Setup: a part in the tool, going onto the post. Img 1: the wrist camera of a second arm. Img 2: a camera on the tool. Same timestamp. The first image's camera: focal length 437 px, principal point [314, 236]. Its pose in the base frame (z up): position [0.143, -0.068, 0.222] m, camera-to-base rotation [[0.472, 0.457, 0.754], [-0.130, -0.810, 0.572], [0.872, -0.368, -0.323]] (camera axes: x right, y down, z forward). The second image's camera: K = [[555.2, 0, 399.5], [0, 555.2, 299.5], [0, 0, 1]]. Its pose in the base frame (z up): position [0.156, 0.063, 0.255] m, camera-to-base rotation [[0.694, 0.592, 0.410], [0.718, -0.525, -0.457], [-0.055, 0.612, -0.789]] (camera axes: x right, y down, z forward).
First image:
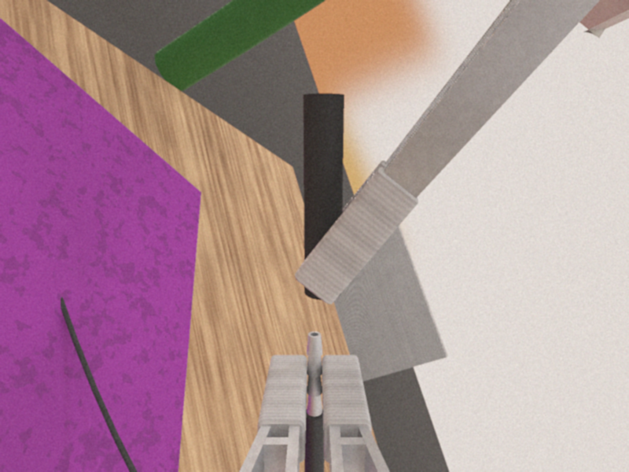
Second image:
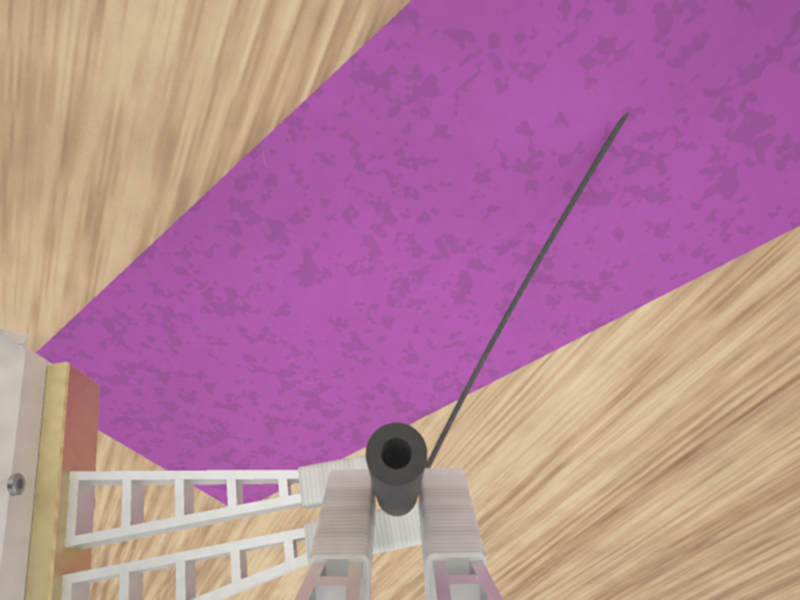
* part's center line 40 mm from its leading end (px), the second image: [396, 462]
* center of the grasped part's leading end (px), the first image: [322, 293]
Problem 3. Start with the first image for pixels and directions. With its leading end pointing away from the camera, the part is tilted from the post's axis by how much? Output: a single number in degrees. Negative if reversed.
0.0
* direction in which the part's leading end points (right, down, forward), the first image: [0.00, 0.97, 0.25]
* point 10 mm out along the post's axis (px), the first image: [314, 298]
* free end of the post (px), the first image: [314, 334]
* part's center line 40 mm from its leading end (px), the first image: [323, 128]
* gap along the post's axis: 11.8 mm
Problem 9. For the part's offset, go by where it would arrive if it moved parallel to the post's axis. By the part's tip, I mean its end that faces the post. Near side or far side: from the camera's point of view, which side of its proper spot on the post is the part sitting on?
Near side
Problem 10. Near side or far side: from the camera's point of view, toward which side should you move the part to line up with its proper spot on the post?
Far side
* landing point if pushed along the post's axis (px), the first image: [322, 336]
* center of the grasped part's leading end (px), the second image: [397, 494]
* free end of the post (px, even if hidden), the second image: [400, 491]
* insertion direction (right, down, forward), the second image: [0.00, 0.44, 0.90]
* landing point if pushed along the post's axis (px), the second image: [397, 500]
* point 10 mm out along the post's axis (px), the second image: [400, 485]
